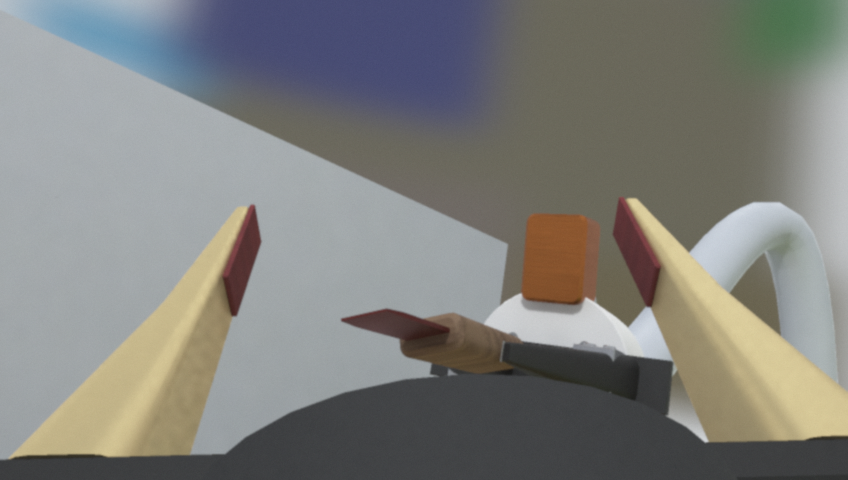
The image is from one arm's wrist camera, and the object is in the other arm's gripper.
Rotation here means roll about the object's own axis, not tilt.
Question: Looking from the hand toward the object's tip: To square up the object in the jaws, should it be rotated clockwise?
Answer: No
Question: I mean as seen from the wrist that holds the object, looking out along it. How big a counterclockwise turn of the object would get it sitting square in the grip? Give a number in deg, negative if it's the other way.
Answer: 17
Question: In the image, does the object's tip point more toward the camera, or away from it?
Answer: Toward
